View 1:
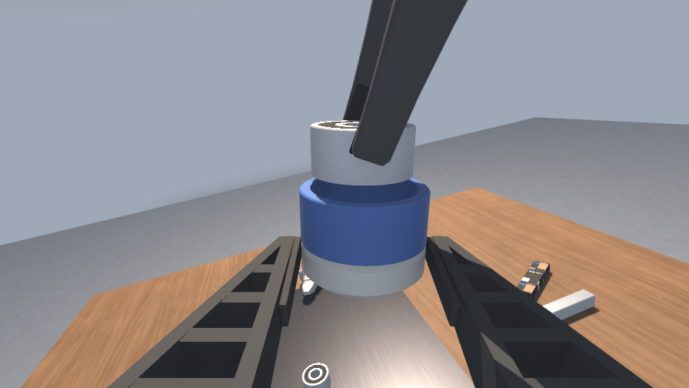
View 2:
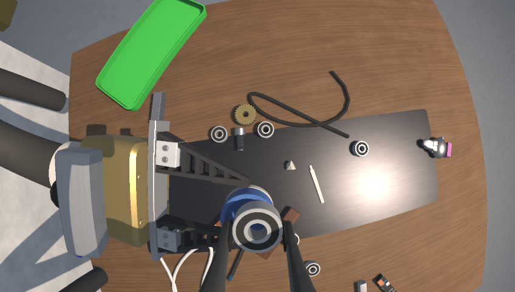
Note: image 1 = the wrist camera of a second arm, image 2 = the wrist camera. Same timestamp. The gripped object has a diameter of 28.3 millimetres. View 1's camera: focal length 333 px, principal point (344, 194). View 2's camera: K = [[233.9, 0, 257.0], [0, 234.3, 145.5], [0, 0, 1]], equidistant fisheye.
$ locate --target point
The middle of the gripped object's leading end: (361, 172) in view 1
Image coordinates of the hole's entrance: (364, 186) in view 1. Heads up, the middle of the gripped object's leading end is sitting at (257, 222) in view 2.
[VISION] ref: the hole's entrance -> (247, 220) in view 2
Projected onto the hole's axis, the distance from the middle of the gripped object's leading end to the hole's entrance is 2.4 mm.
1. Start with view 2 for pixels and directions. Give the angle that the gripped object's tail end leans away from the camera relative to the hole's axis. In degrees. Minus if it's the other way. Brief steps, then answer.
If it were straight, the gripped object would be seen about 24° from end-on
It's seen about 24° from end-on
Its tail end leans 24 - 24 = 0°
Answer: 0
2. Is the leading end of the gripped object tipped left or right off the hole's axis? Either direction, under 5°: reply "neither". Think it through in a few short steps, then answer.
Leading end at (257, 222)
10 mm back along its center line: (257, 229)
If it were straight, that would be at (257, 229)
The difference has a component of 0.0 px right
At about 1.77 px/mm, that's 0.0 / 1.77 = 0.0 mm
Its tail end leans asin(0.0 / 10) = 0° that way
Answer: neither
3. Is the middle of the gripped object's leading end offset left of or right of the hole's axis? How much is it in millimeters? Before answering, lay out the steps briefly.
Leading end at (257, 222), hole at (247, 220)
Gap along the axis ≈ 2.4 mm
Pushed straight in, it lands at (257, 220)
Its miss has a component of 9.7 px right
Scale that way ≈ 1.63 px/mm
Offset = 9.7 / 1.63 = 6.0 mm
Answer: right, 6.0 mm
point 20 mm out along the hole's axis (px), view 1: (365, 108)
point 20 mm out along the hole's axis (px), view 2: (246, 235)
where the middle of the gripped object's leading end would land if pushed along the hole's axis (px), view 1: (361, 180)
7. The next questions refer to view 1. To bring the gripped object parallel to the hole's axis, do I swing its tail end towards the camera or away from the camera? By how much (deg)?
0°
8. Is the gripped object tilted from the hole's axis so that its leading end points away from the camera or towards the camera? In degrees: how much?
0°
